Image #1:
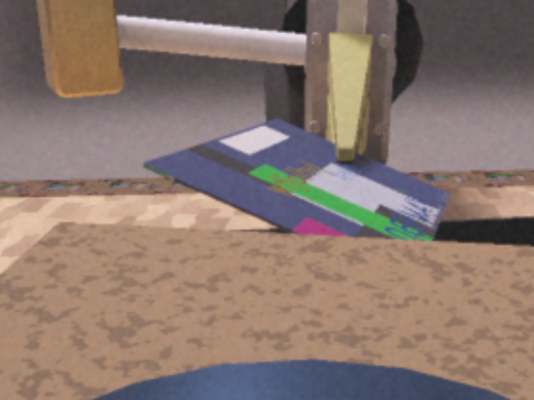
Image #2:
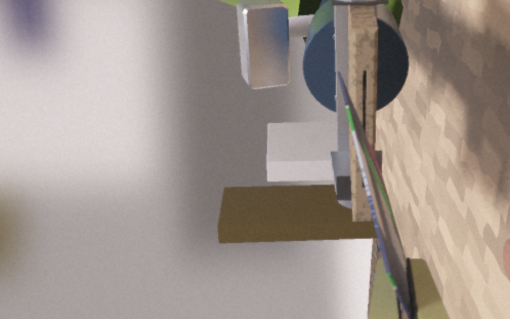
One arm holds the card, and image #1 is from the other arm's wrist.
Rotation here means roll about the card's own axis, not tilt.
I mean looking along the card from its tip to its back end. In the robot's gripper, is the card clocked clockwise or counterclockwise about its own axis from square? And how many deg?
Clockwise, 18°
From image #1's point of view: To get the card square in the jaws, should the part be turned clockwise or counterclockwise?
Counterclockwise
